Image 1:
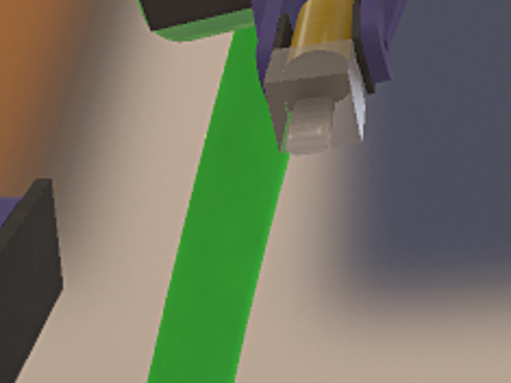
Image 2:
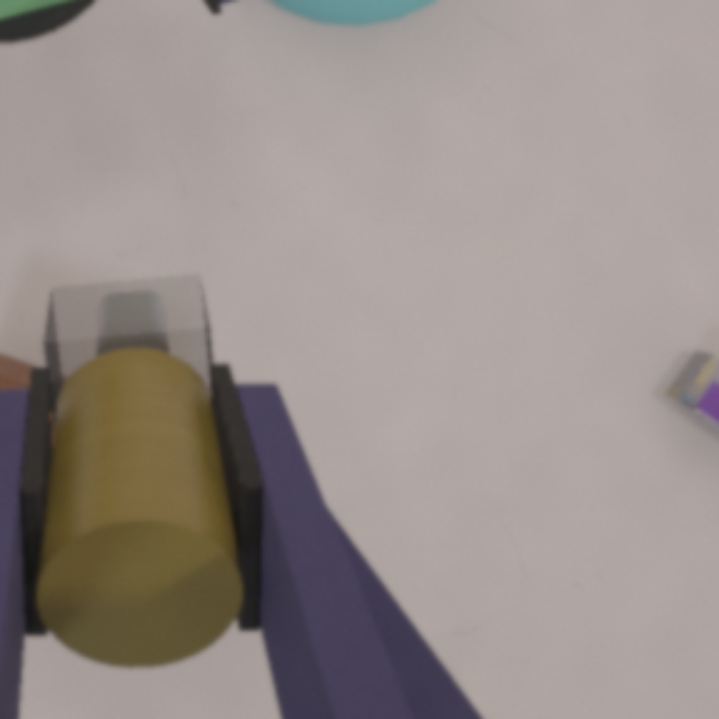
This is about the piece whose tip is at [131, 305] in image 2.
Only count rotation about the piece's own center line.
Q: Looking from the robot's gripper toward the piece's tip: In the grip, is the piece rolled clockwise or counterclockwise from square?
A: Counterclockwise
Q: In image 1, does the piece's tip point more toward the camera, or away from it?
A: Toward
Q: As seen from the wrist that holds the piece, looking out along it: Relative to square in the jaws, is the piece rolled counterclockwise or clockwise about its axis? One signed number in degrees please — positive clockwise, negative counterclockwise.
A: -5
